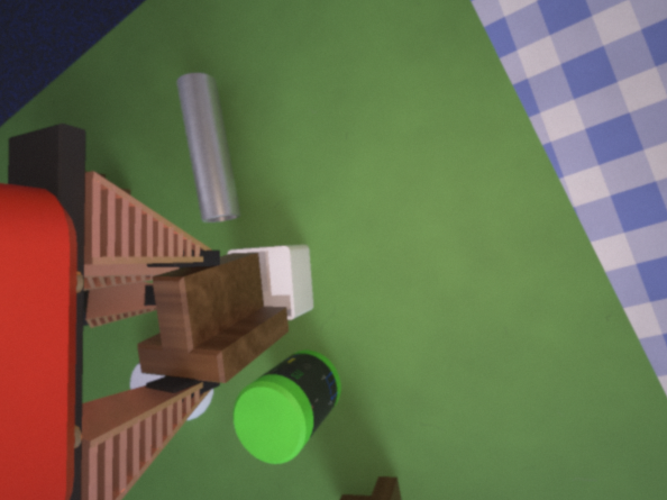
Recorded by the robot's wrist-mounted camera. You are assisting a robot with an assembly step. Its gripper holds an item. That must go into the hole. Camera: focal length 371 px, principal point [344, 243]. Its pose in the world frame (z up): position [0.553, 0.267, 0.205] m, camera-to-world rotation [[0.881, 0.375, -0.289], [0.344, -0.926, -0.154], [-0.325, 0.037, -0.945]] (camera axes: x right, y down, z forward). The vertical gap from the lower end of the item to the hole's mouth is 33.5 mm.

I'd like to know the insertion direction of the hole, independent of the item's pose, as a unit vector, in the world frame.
[0.00, 0.00, -1.00]
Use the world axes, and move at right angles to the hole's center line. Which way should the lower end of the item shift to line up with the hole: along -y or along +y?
-y
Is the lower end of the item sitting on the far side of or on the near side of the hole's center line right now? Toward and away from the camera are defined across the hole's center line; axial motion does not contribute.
near side
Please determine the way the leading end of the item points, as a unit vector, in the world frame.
[-0.05, 0.11, -0.99]
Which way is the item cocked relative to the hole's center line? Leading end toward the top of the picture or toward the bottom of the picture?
up
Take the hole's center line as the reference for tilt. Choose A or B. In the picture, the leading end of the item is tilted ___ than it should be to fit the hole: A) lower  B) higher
B
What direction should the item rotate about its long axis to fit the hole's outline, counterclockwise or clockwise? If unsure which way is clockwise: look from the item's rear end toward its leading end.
counterclockwise
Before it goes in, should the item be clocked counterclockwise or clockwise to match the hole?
counterclockwise
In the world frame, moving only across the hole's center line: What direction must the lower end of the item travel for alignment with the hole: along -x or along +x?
-x
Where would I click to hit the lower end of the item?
[251, 290]
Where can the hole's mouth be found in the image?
[259, 284]
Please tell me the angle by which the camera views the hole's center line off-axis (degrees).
33
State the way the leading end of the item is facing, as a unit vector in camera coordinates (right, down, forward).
[0.32, -0.15, 0.94]
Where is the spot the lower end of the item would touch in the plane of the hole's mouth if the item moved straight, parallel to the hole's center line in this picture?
[286, 281]
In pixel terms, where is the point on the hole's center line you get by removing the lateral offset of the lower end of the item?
[221, 293]
